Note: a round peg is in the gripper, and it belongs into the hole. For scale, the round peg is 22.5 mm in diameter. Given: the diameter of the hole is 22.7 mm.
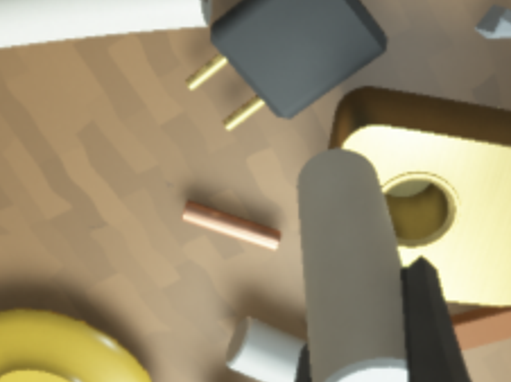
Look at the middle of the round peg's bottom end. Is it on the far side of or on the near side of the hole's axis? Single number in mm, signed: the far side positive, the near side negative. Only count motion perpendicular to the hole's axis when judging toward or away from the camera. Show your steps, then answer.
Leading end at (337, 183), hole at (415, 213)
Gap along the axis ≈ 22.1 mm
Pushed straight in, it lands at (334, 147)
Its miss has a component of 79.4 px to the near side
Scale that way ≈ 2.83 px/mm
Offset = 79.4 / 2.83 = 28.1 mm
=> -28.1
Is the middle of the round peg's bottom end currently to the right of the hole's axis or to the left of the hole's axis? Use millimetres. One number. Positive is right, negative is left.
-20.8
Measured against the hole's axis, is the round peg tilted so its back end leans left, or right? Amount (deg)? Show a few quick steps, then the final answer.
Leading end at (337, 183)
50 mm back along its center line: (358, 300)
If it were straight, that would be at (347, 297)
The difference has a component of 10.2 px right
At about 4.72 px/mm, that's 10.2 / 4.72 = 2.2 mm
Its back end leans asin(2.2 / 50) = 3° that way, so its leading end points left
=> Right, 3 degrees
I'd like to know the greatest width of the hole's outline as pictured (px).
70 px
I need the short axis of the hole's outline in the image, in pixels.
59 px
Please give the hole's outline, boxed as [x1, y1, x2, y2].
[380, 182, 449, 243]
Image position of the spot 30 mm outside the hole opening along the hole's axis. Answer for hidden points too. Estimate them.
(429, 268)
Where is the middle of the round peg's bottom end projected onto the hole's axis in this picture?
(425, 253)
